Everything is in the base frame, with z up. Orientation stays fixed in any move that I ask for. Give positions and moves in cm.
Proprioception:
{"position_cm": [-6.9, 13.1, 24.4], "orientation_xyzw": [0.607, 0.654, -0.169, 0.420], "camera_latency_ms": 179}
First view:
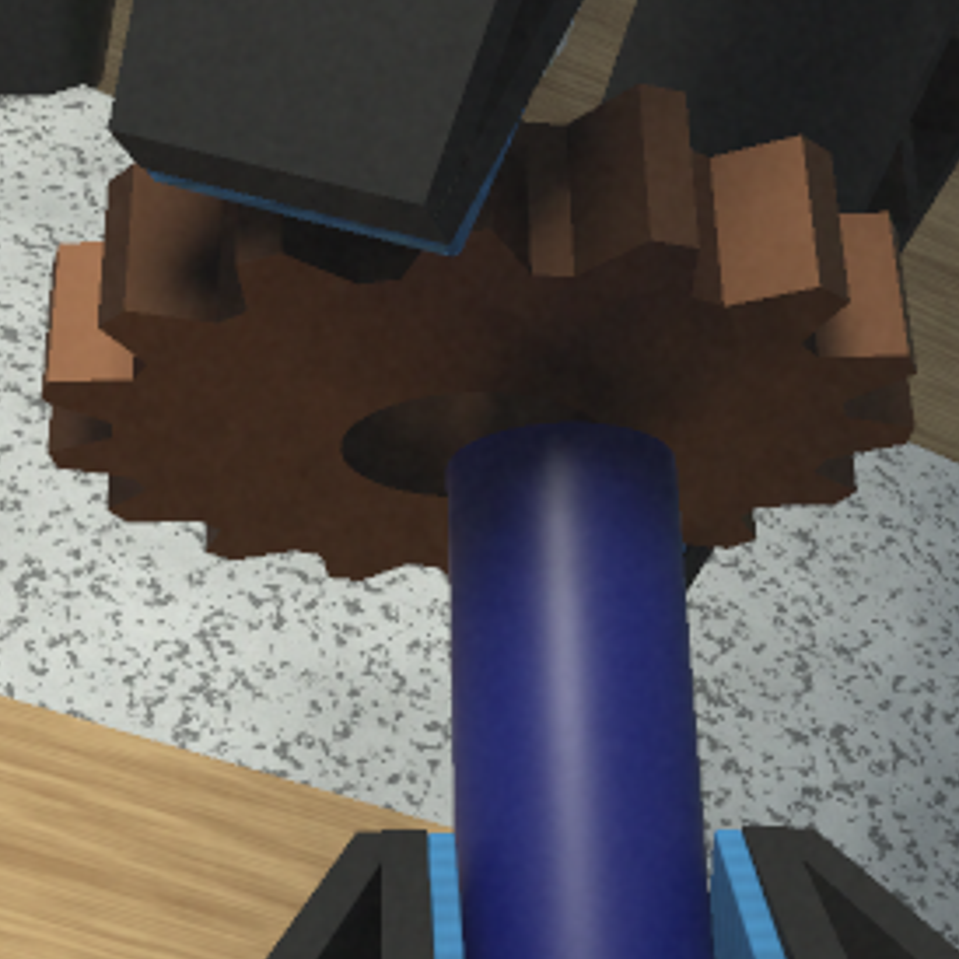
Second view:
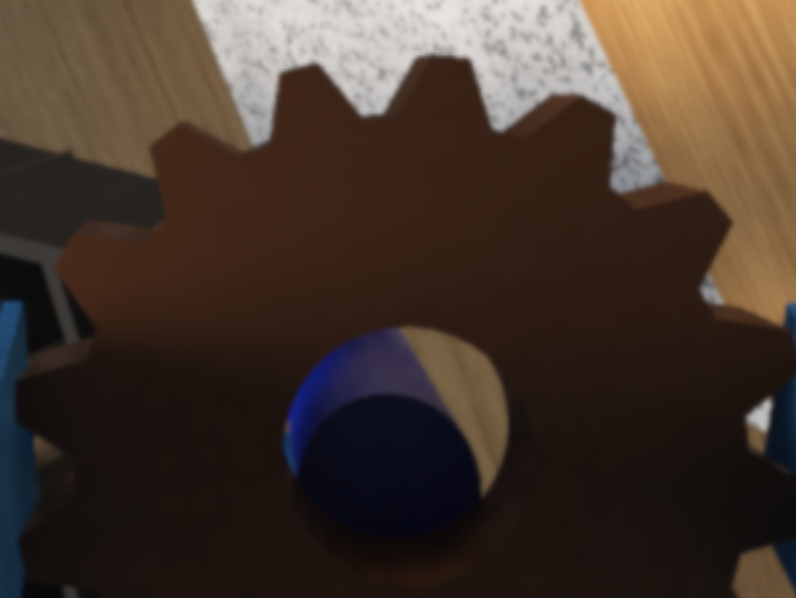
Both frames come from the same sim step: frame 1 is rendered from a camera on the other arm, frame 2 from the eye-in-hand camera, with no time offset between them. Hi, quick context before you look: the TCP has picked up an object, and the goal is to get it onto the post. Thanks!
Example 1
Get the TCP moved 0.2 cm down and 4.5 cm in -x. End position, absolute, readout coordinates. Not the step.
[-11.4, 13.1, 24.2]
